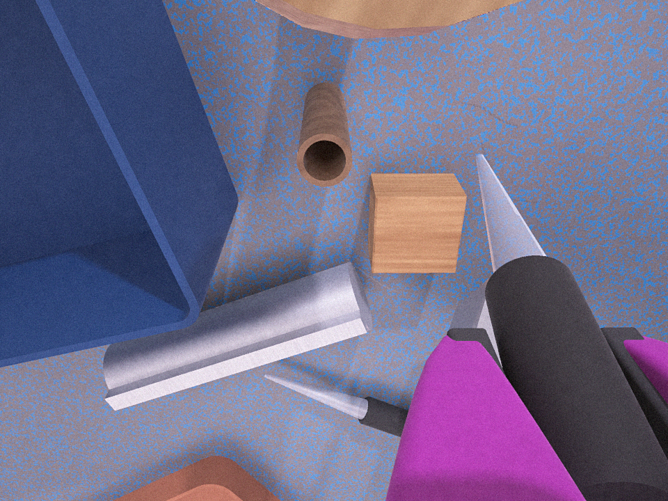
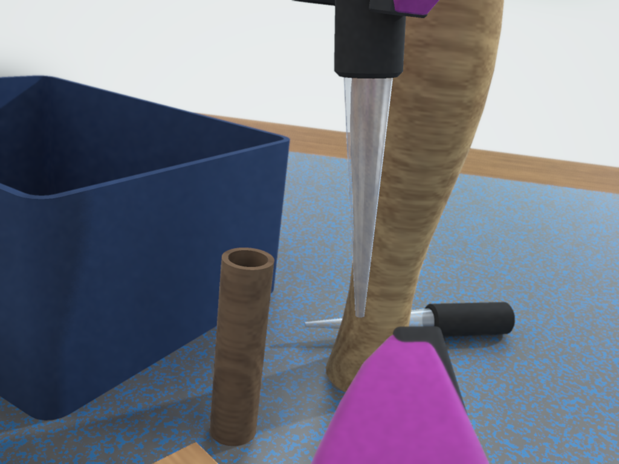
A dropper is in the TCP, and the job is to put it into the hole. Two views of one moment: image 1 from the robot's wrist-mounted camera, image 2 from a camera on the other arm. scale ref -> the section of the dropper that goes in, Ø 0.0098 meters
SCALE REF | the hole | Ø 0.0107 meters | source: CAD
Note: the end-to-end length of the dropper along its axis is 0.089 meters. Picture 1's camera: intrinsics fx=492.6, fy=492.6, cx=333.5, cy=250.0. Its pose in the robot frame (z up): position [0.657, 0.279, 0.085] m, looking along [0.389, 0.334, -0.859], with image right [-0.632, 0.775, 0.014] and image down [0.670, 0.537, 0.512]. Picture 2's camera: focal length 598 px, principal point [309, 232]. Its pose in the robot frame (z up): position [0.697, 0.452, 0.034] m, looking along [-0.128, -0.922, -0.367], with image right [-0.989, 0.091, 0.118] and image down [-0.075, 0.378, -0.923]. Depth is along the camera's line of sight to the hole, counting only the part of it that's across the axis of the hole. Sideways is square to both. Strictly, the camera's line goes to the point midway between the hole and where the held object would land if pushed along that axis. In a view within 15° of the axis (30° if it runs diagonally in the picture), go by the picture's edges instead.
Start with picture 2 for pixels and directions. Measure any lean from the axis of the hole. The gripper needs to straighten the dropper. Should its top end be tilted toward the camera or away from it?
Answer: toward

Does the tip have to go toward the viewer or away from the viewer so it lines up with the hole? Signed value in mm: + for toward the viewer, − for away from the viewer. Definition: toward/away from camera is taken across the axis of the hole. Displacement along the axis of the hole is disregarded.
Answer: -25.7

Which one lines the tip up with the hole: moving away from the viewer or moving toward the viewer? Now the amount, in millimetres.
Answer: 25.7 mm away

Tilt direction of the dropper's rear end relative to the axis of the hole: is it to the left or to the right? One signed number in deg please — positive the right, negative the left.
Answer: -7

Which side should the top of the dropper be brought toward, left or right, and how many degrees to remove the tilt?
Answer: Right, 7°

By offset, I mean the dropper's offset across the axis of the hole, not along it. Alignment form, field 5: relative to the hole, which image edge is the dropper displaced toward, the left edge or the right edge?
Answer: Right edge

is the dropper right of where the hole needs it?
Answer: yes

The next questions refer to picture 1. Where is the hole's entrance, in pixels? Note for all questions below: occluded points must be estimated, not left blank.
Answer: [324, 160]

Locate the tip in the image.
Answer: [479, 157]

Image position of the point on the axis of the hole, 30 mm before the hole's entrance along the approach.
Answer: [324, 214]

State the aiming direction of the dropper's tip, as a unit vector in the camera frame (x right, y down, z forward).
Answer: [0.10, -0.55, 0.83]

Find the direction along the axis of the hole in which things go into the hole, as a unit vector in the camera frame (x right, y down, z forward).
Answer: [-0.01, -0.51, 0.86]

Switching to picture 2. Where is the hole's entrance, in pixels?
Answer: [248, 258]

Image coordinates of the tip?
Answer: [359, 315]

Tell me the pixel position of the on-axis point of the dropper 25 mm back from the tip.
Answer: [363, 209]

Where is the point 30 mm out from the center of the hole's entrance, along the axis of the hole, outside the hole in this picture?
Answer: [257, 149]

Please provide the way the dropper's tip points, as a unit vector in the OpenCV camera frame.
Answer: [0.00, 0.95, 0.32]

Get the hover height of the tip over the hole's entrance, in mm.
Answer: 1.2

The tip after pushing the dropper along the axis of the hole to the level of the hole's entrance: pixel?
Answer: [359, 319]

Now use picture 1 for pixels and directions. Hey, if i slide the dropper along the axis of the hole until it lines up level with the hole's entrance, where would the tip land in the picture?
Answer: [478, 156]
